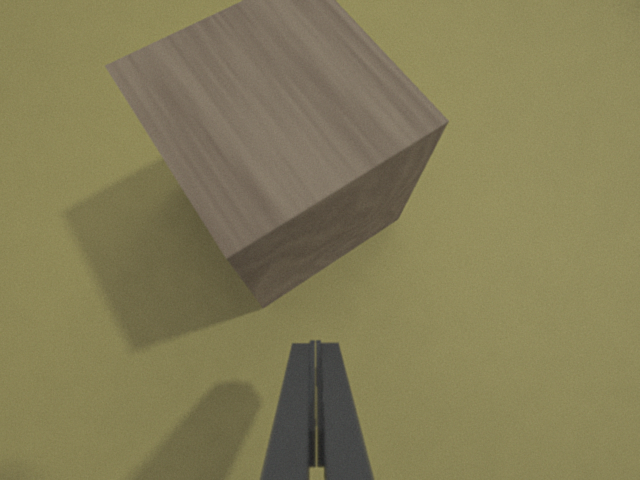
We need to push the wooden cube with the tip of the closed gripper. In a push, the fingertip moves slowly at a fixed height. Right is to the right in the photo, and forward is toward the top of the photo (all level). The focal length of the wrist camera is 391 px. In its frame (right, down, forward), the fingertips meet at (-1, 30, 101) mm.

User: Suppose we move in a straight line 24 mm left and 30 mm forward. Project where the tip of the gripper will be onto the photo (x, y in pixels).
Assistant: (232, 243)

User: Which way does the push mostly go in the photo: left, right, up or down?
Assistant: up

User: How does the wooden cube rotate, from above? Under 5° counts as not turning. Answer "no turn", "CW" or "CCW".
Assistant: CW
